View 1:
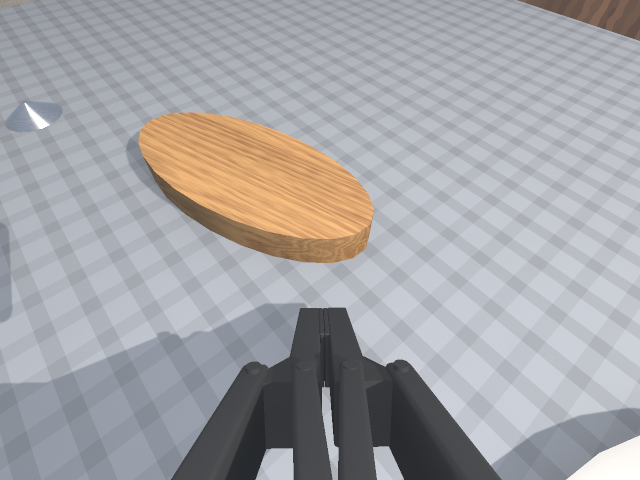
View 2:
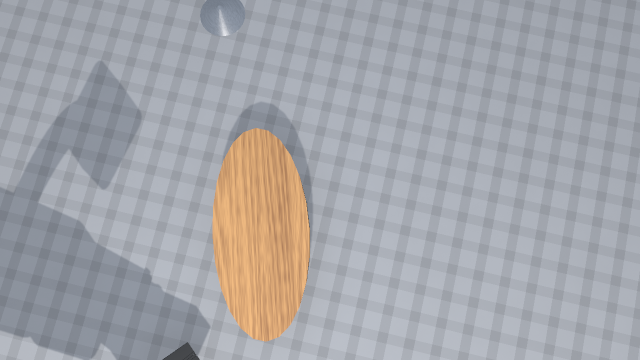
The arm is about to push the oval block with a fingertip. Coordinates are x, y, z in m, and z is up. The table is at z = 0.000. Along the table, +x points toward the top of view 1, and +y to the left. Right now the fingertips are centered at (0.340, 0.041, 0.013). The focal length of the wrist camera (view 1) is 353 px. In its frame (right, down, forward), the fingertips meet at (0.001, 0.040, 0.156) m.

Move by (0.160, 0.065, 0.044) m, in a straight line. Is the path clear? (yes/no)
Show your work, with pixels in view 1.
Path of the gripper's tip: (323, 331) to (217, 55)
Height above the table: 0.013 m to 0.057 m
After 0.055 m, a finger hits the oval block at (302, 238).
Answer: no

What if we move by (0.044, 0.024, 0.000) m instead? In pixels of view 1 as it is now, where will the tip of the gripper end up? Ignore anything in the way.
(275, 250)
